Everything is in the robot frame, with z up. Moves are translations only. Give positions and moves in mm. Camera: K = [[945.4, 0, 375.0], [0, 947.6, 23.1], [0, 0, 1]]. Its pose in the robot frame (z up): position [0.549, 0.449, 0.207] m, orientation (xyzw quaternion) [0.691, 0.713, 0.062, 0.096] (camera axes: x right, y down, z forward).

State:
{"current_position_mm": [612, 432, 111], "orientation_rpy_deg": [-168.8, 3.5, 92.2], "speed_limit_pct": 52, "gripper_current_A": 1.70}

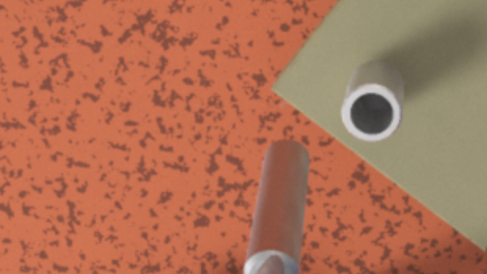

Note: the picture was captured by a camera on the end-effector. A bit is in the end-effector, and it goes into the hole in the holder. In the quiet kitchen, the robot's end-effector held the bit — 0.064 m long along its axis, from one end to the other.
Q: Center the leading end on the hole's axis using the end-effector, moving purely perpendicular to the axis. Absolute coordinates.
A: [617, 443, 111]
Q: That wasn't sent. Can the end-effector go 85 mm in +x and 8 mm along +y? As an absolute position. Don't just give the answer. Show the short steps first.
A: Now at [612, 432, 111]
Move by [85, 8, 0]
x: 612 + 85 = 697
y: 432 + 8 = 440
z: 111 + 0 = 111
Final answer: [697, 440, 111]
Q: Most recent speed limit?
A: 52%
